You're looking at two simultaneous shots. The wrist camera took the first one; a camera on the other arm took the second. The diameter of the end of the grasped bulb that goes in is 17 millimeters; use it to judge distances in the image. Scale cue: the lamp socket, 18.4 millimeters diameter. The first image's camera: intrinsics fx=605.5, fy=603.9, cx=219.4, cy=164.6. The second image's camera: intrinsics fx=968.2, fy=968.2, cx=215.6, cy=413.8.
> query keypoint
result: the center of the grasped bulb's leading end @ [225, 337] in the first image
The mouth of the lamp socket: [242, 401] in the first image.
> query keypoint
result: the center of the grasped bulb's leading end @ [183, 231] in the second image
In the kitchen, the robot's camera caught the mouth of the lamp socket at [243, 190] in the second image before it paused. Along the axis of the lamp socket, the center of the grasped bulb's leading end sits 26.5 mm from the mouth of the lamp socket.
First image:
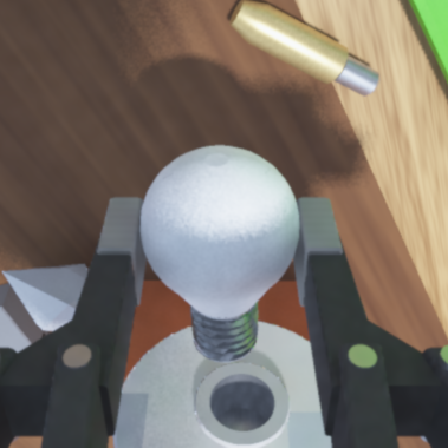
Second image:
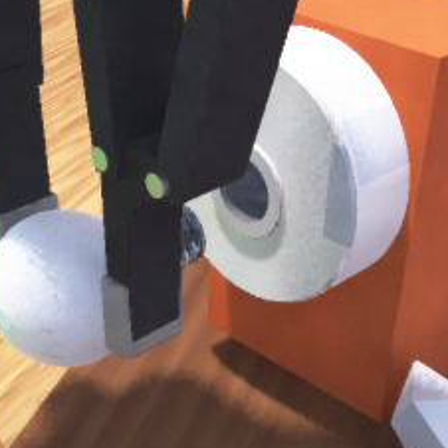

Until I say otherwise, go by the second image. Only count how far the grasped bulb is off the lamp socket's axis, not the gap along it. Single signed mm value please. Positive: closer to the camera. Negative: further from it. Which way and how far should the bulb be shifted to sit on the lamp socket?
-3.6
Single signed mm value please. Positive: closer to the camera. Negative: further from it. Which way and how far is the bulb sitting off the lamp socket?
3.6
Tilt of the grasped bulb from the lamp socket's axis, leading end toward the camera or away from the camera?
away
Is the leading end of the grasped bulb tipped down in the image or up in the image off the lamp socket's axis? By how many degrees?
up, 1°
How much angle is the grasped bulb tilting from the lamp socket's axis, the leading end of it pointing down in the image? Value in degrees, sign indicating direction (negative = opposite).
-1
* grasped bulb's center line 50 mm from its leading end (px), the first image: [217, 180]
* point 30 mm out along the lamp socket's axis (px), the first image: [244, 330]
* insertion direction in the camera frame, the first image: [0.00, 0.83, 0.56]
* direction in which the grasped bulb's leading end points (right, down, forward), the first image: [0.04, 0.82, 0.56]
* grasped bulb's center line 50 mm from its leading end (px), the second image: [22, 309]
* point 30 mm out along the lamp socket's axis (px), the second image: [159, 227]
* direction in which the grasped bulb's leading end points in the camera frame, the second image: [0.68, -0.45, 0.58]
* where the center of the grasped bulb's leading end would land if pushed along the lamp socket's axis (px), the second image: [256, 198]
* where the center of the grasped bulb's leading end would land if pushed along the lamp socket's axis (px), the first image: [225, 399]
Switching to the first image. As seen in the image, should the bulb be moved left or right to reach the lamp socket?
Right
